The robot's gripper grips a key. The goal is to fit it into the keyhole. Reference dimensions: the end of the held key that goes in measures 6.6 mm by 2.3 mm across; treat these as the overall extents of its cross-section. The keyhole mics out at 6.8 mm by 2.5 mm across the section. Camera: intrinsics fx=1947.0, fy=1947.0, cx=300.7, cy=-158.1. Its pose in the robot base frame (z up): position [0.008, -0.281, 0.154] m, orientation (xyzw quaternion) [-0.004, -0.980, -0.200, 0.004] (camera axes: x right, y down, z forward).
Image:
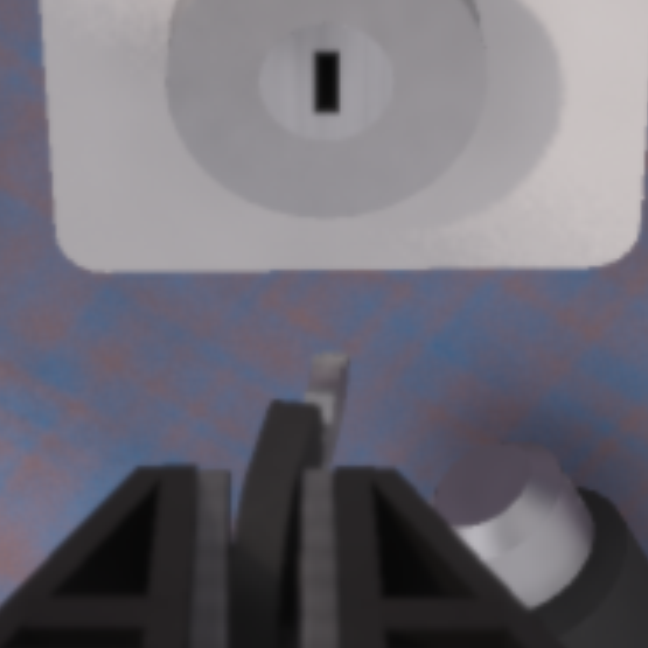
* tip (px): (335, 362)
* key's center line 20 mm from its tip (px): (297, 499)
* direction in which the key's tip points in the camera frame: [0.16, -0.25, 0.96]
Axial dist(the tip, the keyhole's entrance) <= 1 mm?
no
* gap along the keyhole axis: 26.3 mm
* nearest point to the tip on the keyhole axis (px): (333, 245)
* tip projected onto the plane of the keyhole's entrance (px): (328, 189)
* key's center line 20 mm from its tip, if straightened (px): (342, 534)
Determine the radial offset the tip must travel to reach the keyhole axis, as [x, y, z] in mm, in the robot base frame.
[0.2, -11.8, 0.0]
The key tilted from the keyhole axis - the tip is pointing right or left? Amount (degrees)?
9.3° right
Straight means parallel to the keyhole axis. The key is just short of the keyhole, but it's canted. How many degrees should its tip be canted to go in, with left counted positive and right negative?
+9.3°
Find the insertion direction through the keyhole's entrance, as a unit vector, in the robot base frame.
[0.00, 0.00, -1.00]
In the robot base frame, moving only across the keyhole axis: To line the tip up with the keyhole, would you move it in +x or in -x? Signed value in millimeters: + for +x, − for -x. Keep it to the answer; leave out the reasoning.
0.2
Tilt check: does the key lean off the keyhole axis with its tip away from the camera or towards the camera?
away
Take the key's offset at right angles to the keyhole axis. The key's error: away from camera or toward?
Away from the camera.
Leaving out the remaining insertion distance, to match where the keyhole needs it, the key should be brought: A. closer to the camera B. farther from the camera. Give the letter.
A
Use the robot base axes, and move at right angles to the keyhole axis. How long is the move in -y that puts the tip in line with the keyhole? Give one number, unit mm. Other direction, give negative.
11.8
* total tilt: 12.8°
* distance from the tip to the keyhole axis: 11.8 mm
